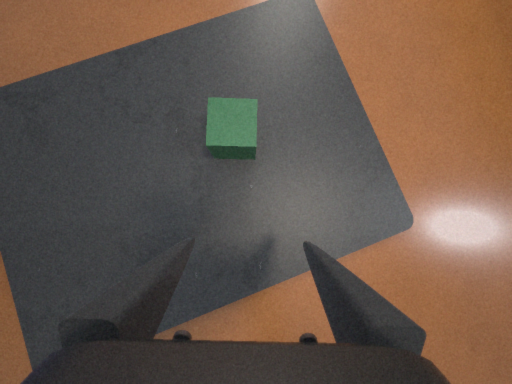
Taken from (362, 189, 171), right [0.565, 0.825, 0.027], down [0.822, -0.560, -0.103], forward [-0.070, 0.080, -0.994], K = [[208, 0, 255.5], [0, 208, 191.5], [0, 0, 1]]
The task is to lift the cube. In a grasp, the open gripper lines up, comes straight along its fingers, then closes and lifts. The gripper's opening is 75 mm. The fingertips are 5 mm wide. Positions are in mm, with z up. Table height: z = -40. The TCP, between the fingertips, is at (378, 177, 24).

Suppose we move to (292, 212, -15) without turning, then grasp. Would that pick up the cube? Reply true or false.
true

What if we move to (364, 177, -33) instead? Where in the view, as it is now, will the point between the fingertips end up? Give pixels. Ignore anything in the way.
(241, 222)
